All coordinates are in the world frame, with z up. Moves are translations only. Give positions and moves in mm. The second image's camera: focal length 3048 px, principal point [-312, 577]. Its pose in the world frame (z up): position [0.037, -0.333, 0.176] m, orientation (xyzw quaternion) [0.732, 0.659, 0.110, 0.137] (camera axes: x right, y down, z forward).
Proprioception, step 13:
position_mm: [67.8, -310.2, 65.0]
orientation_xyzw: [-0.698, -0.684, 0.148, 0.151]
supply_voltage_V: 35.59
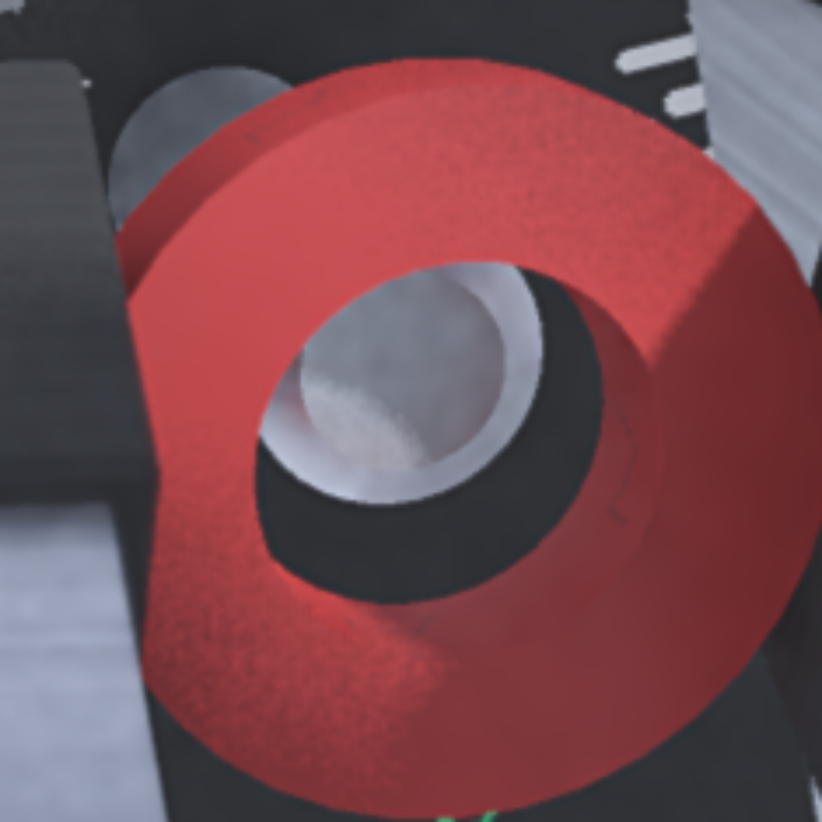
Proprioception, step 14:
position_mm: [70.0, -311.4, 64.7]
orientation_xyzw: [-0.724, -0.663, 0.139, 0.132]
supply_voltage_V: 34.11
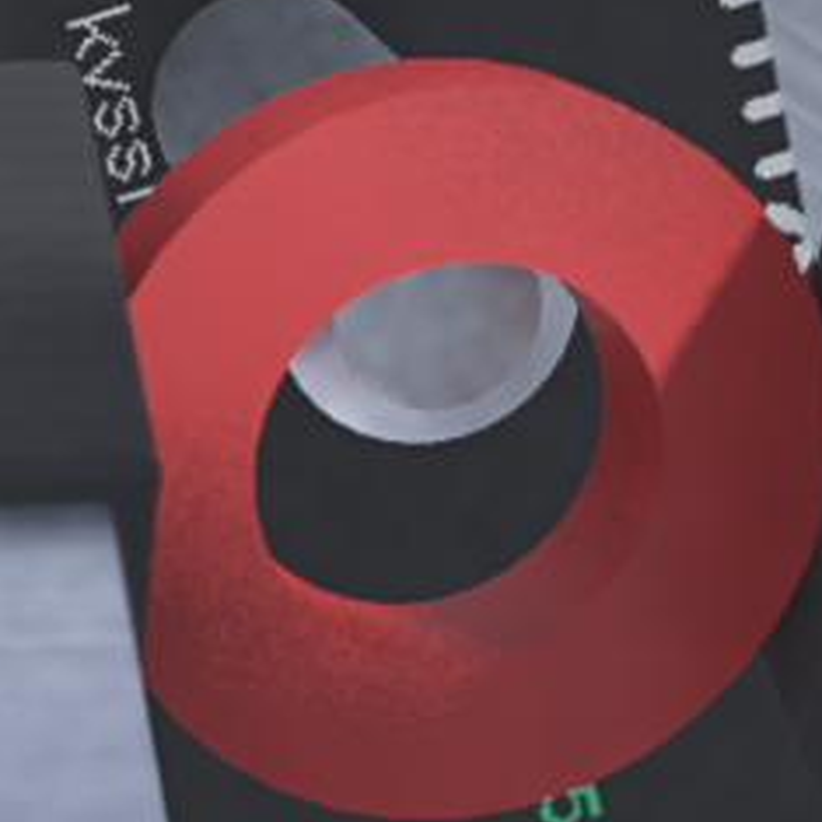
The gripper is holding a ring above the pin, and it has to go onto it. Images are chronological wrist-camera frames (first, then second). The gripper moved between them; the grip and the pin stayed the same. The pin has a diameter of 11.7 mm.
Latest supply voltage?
34.11 V
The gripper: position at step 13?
[67.8, -310.2, 65.0]
